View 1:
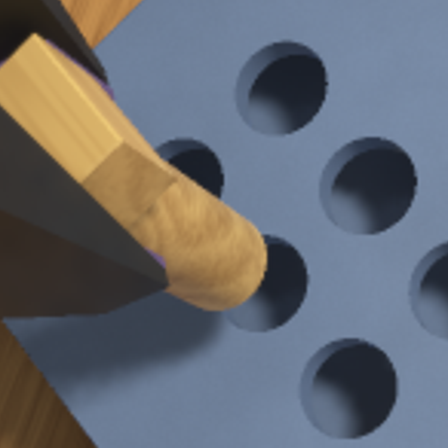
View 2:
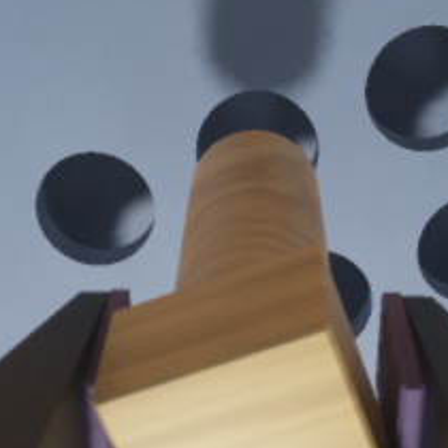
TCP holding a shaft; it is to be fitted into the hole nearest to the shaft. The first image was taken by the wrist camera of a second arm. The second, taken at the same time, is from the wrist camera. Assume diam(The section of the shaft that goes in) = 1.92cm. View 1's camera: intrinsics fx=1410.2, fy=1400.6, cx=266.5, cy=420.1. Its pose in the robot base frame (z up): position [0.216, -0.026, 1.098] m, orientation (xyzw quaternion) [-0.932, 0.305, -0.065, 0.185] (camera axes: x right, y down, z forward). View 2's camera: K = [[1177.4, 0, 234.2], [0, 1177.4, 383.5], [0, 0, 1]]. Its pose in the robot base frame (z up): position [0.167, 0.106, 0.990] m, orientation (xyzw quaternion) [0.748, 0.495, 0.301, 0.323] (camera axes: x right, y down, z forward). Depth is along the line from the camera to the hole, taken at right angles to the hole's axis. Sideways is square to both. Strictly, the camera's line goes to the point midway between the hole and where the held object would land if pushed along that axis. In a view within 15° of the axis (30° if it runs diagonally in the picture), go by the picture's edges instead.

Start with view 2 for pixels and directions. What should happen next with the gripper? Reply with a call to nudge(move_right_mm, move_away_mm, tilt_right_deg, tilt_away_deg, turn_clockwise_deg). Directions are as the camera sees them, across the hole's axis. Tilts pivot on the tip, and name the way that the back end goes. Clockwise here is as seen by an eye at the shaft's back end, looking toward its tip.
nudge(0.3, 0.5, 0, 0, 0)
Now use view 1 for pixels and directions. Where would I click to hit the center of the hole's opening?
[260, 283]
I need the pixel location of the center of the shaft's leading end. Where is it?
[222, 263]
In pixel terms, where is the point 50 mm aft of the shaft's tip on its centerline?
[106, 193]
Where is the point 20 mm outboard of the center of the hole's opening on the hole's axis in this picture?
[225, 262]
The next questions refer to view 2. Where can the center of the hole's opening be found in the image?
[257, 151]
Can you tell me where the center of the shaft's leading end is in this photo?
[254, 190]
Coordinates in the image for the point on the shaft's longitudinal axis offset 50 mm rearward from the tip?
[253, 336]
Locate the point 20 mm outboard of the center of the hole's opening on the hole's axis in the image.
[256, 191]
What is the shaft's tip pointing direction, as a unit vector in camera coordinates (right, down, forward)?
[0.02, -0.47, 0.88]
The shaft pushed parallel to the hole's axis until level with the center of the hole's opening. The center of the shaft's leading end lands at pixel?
[255, 149]
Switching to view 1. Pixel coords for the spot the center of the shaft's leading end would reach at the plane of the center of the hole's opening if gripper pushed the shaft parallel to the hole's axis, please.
[259, 285]
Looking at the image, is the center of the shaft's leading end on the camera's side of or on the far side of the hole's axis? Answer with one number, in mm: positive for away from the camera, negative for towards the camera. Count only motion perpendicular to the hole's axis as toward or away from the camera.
0
